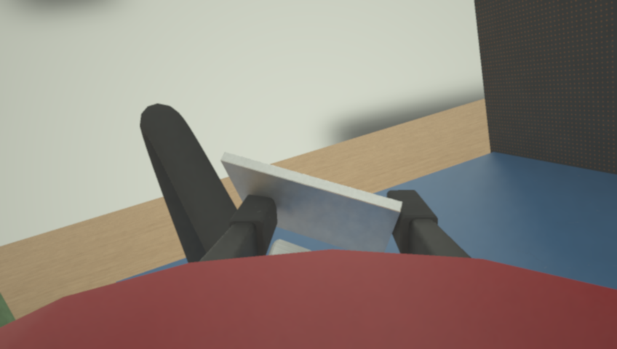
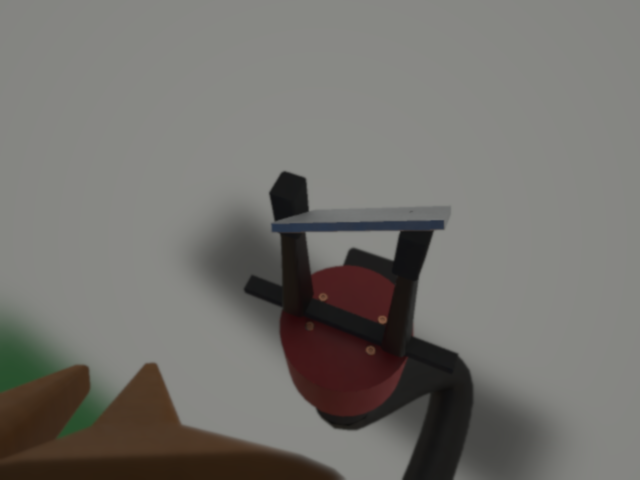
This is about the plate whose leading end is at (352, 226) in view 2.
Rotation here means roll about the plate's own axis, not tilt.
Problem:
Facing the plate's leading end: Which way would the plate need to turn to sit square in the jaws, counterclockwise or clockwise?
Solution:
clockwise

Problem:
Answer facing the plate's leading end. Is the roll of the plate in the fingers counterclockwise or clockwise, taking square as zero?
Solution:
counterclockwise
